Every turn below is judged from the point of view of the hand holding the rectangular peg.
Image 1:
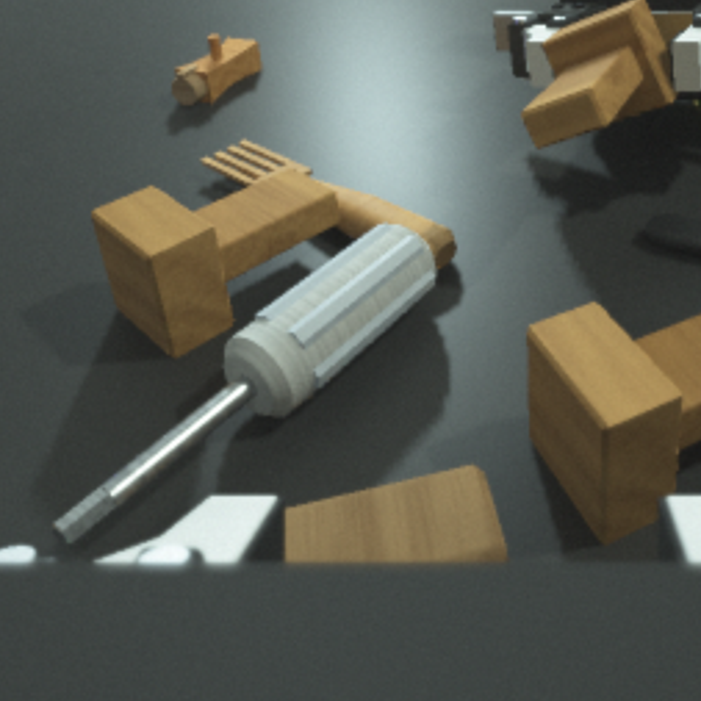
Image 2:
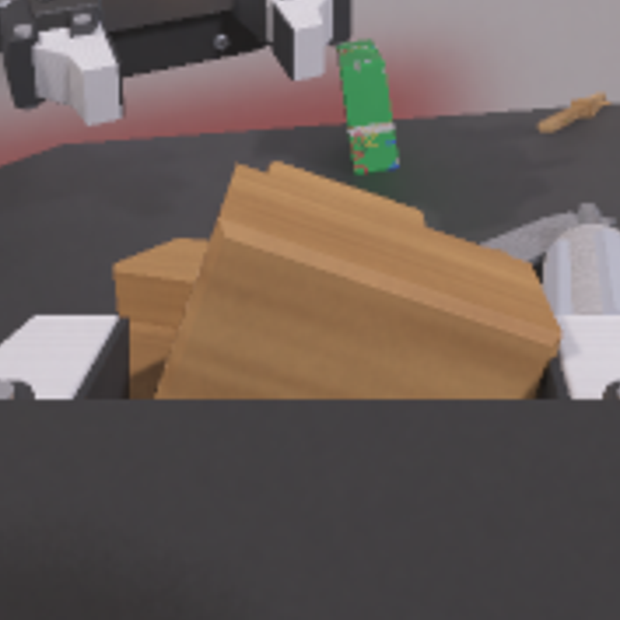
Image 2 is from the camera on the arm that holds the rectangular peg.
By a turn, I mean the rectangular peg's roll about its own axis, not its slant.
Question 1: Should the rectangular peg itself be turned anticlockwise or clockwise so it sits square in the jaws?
anticlockwise
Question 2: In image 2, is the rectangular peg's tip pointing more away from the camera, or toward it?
away
